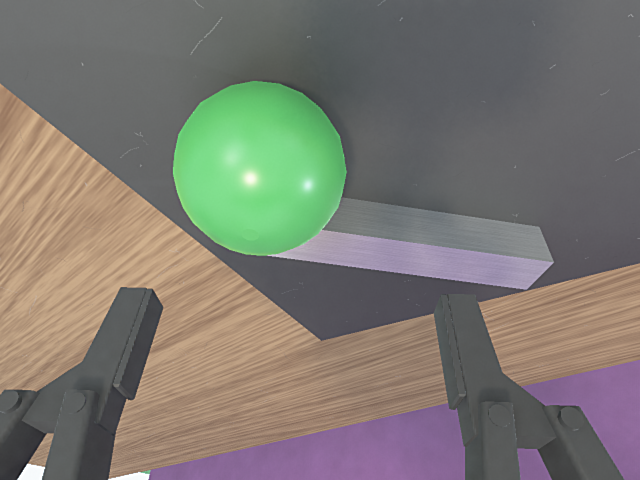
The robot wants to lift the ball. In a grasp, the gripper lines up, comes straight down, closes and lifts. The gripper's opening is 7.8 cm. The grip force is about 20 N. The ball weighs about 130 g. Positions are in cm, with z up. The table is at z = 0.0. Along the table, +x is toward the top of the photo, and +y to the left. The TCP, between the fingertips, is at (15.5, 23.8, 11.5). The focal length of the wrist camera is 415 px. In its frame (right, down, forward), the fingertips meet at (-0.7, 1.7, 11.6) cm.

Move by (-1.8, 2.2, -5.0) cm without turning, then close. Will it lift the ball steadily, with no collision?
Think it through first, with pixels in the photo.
Open fingertips: (152, 211) and (350, 214)
Their height above the table: 6.5 cm
Way in: clear.
The fingers overlap it by 0.8 cm from their tips.
They meet a corner or a slope.
That's too steep for friction to hold.
Answer: No.

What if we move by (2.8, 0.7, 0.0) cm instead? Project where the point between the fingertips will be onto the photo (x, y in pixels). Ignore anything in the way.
(259, 233)

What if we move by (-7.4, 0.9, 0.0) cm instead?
(282, 394)

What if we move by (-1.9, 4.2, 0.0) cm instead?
(165, 328)

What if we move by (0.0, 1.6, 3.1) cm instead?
(218, 413)

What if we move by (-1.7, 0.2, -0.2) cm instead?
(293, 323)

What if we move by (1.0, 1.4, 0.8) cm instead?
(235, 305)

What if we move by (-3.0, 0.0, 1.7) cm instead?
(296, 400)

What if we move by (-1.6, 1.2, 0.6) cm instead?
(258, 343)
